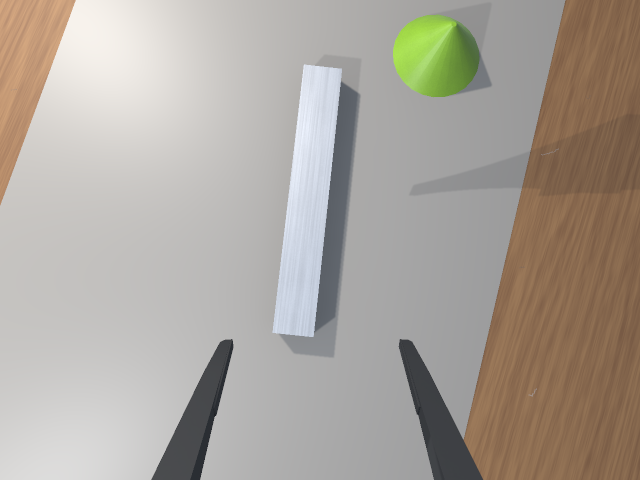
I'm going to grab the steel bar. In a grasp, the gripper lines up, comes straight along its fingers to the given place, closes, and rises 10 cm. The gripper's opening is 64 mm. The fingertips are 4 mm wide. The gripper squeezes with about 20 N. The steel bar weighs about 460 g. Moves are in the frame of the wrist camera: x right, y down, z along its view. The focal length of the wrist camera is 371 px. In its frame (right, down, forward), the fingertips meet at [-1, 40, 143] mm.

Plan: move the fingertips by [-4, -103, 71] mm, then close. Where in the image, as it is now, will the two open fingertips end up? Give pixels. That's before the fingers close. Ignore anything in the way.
[254, 128] and [365, 129]

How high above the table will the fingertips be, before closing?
31 mm

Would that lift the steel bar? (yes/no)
no

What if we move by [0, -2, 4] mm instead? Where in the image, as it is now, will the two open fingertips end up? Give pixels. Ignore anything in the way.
[235, 334] and [396, 334]

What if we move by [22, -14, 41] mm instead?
[297, 291] and [426, 291]

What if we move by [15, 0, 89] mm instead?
[291, 303] and [393, 303]

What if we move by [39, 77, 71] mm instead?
[329, 442] and [439, 441]

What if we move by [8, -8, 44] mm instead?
[268, 301] and [395, 301]

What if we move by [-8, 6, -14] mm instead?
[201, 369] and [385, 369]

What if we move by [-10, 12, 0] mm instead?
[206, 374] and [372, 373]

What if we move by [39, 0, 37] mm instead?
[330, 321] and [461, 321]
